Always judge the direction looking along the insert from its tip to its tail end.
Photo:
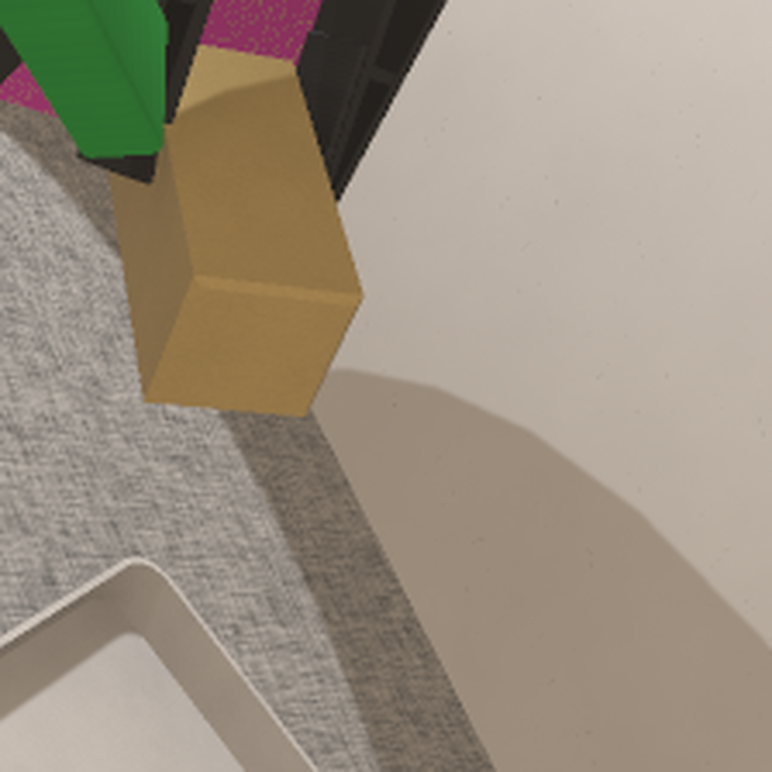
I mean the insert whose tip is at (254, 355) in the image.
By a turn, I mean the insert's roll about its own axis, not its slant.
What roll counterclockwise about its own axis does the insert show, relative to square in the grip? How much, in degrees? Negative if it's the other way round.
19
